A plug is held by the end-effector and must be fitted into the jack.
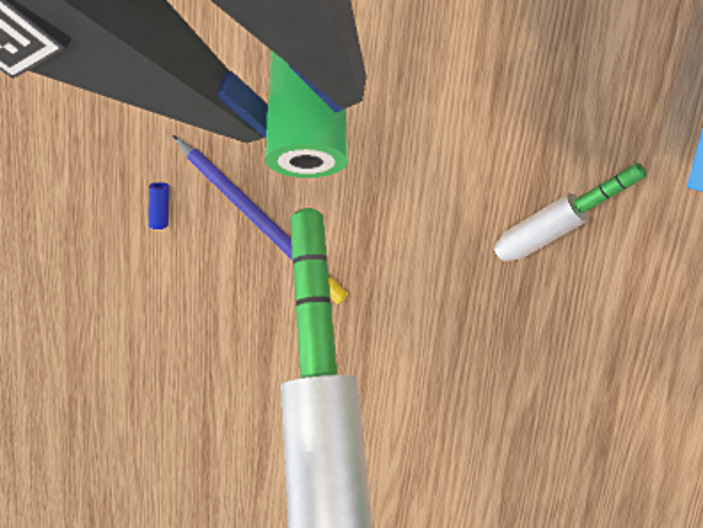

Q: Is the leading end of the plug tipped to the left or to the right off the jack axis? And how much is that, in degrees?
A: left, 5.3°
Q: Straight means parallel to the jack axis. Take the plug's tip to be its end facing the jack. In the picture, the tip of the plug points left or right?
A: left
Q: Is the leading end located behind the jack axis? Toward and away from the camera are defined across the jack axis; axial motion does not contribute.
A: no
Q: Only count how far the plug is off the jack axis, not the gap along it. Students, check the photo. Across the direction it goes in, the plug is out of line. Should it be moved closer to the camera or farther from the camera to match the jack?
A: Farther
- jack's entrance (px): (306,161)
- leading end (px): (306,212)
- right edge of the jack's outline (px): (323,162)
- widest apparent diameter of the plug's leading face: 24 px
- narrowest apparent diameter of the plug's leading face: 8 px
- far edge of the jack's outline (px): (306,168)
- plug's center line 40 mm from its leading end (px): (324,448)
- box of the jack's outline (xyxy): [289, 154, 323, 168]
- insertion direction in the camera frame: [0.00, -0.88, 0.48]
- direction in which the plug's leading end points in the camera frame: [-0.09, -0.88, 0.47]
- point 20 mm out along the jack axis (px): (304,260)
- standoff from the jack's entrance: 11.7 mm
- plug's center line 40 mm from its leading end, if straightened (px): (301,449)
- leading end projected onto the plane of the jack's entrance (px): (307,155)
